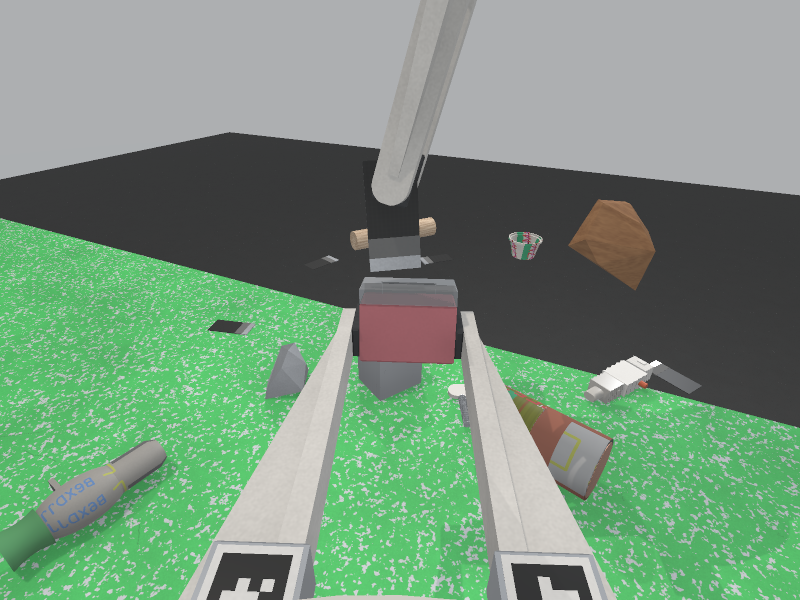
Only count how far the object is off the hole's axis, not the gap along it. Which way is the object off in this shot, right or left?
It's off to the left.
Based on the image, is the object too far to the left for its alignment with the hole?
Yes
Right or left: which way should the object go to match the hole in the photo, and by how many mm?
Right, 4.2 mm
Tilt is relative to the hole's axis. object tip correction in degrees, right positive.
-4
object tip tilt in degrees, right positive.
4
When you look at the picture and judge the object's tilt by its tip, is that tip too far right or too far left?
The tip is too far right.
